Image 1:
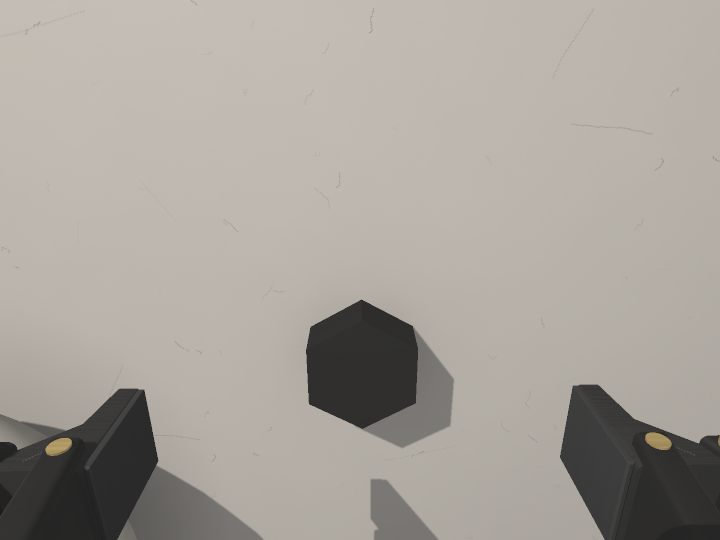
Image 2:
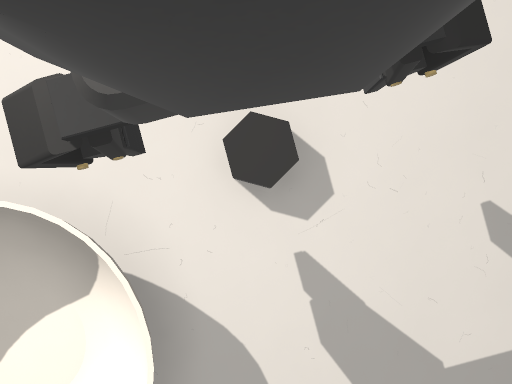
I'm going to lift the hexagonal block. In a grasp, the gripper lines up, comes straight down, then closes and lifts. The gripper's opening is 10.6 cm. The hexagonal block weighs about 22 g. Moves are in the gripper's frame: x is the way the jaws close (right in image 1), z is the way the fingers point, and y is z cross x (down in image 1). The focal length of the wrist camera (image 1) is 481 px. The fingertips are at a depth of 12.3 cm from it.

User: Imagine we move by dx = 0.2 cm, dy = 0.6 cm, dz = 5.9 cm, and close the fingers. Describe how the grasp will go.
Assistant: It's held firmly, and lifts cleanly.

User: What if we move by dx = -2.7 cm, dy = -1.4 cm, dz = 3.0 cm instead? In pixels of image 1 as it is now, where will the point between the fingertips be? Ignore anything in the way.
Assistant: [268, 322]

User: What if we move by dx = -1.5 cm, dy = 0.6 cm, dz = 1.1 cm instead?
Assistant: [307, 415]

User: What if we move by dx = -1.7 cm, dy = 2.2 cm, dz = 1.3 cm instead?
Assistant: [302, 456]

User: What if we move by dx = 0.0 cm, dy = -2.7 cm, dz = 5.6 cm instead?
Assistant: [357, 252]

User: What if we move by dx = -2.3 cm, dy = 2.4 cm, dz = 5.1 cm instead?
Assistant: [296, 387]

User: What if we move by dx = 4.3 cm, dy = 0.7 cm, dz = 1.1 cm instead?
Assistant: [508, 416]
